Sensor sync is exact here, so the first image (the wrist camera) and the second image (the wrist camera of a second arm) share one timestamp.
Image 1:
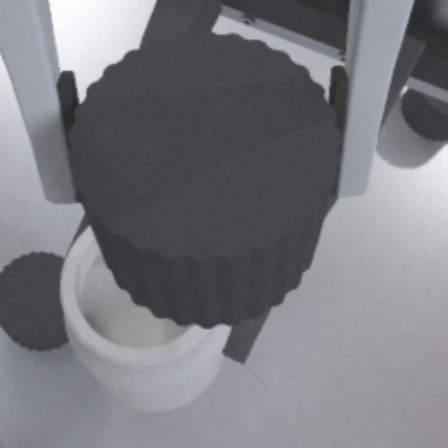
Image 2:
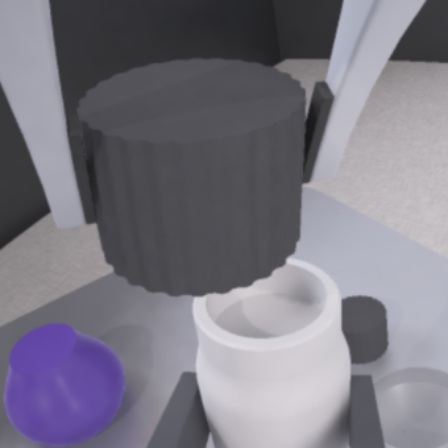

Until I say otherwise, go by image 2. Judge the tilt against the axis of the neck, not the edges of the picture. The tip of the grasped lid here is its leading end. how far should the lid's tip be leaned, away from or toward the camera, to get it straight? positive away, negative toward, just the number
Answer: -4°
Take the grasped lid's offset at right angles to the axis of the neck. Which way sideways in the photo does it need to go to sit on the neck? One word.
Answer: right
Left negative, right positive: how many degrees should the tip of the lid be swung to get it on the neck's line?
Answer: 3°
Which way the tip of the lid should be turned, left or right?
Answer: It should be turned to the right.
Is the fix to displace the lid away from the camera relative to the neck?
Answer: Yes
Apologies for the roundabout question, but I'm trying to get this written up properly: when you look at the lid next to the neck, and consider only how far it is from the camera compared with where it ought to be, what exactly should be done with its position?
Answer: Move it farther from the camera
